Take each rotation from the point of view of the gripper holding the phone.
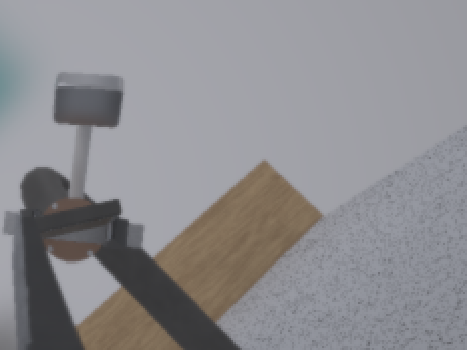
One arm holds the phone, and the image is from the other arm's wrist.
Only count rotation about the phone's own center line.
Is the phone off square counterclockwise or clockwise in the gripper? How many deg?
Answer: Clockwise, 19 deg
